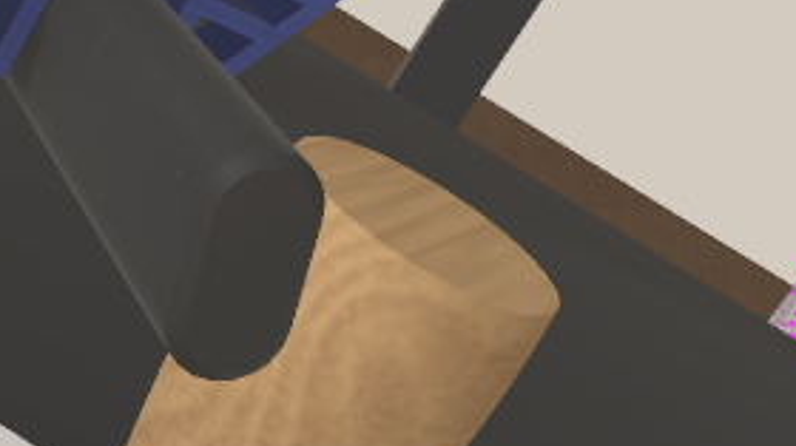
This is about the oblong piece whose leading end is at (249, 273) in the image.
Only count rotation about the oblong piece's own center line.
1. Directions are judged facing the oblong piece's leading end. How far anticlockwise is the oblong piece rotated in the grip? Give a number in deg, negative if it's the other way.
+15
